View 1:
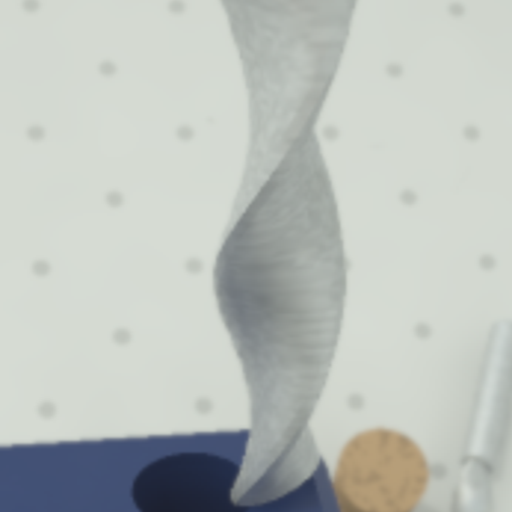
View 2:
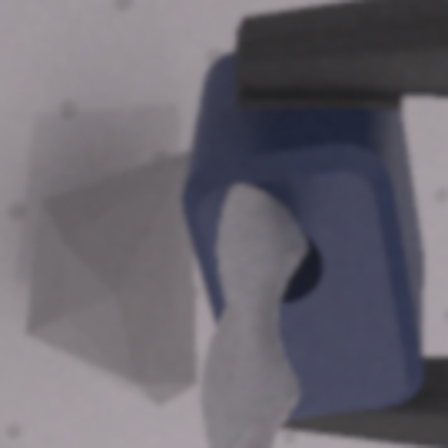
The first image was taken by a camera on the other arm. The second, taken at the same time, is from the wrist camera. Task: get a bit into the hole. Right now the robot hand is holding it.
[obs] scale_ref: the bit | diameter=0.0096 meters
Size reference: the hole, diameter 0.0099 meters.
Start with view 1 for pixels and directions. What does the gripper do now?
Shift the bit 6.7 mm left and 1.1 mm closer to the camera. Then push it straight in.
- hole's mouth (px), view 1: [193, 490]
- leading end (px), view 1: [276, 476]
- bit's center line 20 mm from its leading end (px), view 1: [279, 257]
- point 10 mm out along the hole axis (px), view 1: [192, 389]
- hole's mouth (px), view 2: [279, 265]
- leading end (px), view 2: [265, 215]
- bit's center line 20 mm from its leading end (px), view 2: [256, 329]
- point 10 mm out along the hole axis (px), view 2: [273, 317]
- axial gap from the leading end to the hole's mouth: 0.9 mm
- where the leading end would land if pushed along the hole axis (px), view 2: [266, 210]
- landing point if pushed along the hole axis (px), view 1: [275, 484]

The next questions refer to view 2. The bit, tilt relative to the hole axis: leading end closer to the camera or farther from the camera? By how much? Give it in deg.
2° closer

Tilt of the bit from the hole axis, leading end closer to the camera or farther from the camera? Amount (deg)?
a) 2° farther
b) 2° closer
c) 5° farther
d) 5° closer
b

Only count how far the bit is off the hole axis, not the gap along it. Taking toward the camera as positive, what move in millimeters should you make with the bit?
-6.5 mm

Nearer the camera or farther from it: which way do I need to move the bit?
Farther from it.
